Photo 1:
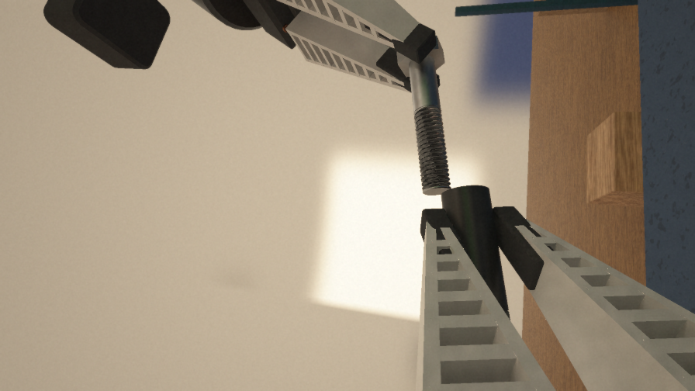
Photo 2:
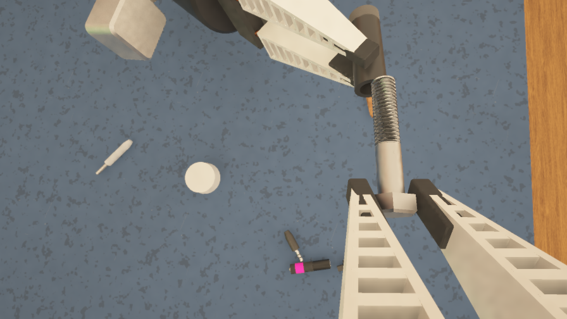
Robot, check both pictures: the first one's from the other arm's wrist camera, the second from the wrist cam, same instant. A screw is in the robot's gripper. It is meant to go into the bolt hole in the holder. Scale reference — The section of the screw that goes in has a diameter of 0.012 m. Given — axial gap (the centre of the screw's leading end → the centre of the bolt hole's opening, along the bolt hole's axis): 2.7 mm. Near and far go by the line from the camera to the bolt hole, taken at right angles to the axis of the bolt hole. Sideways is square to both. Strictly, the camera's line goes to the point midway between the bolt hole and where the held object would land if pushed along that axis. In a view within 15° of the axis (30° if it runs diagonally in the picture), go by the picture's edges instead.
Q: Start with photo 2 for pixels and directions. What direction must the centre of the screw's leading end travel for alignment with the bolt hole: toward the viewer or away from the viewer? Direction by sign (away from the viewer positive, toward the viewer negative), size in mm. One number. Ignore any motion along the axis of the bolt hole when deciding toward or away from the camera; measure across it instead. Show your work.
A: Photo 2: tip at (382, 81), bolt hole at (370, 88)
Photo 1: tip at (436, 191), bolt hole at (464, 192)
Let g be the gap along the axis, d the offset away from photo 2's camera, and s the offset to the right in photo 2
s ≈ 6.4 mm
In photo 2 it looks -2.4 mm out along the axis: 0.85 g + 0.53 d - 0.01 s = -2.4
In photo 1 it looks -10.6 mm across the axis (right is positive): 0.91 d - 0.4 s = -10.6
Solving: g = 2.8 mm, d = -8.8 mm
Answer: 8.8

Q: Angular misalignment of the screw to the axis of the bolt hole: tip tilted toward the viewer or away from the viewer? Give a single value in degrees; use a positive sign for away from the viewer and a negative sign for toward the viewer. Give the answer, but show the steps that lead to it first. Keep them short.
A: Tip at (382, 81)
50 mm back along its center line: (389, 174)
If it were straight, that would be at (393, 174)
The difference has a component of 0.6 px toward the viewer
At about 0.55 px/mm, that's 0.6 / 0.55 = 1.1 mm
Its rear end leans asin(1.1 / 50) = 1° that way, so its tip points away from the viewer
Answer: 1

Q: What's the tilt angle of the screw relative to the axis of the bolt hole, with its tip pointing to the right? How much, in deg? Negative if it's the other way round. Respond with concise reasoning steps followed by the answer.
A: Tip at (382, 81)
50 mm back along its center line: (389, 174)
If it were straight, that would be at (393, 174)
The difference has a component of 4.2 px to the left
At about 2.31 px/mm, that's 4.2 / 2.31 = 1.8 mm
Its rear end leans asin(1.8 / 50) = 2° that way, so its tip points to the right
Answer: 2
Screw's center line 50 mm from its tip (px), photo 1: (423, 84)
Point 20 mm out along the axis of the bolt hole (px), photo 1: (458, 146)
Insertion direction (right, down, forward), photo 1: [0.03, 0.96, -0.29]
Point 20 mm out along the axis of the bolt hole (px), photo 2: (374, 121)
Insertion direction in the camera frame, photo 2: [0.01, -0.95, 0.30]
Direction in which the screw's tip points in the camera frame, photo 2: [0.05, -0.95, 0.31]
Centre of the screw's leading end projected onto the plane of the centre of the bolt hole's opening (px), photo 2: (382, 77)
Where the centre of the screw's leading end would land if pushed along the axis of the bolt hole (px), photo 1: (437, 198)
